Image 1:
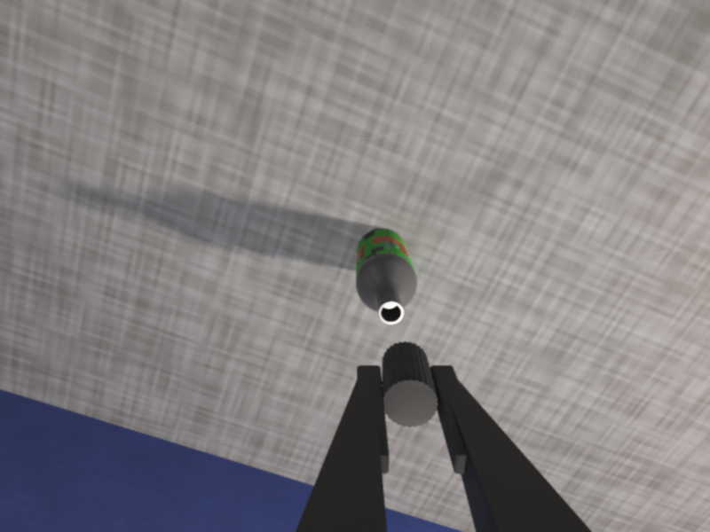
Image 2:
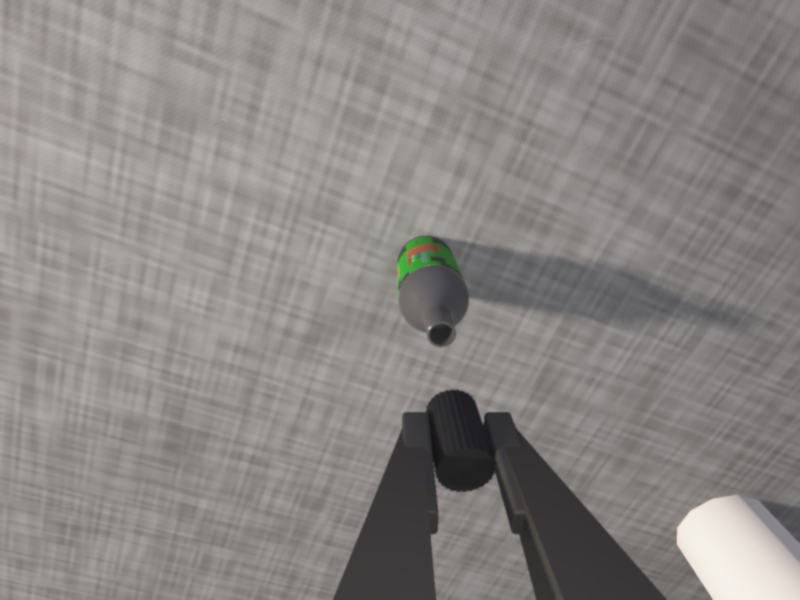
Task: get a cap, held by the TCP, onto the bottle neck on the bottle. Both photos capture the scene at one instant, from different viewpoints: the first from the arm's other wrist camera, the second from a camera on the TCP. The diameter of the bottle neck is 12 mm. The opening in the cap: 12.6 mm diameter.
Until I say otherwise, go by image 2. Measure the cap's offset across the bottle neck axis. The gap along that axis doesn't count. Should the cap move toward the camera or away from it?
toward

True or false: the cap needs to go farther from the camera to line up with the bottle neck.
False

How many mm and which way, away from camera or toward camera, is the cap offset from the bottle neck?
2.8 mm away from the camera.

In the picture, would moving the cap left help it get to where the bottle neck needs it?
No

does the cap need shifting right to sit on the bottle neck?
yes

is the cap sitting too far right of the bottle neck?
no

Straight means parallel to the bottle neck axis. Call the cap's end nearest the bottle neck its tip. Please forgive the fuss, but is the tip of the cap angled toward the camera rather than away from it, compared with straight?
Yes
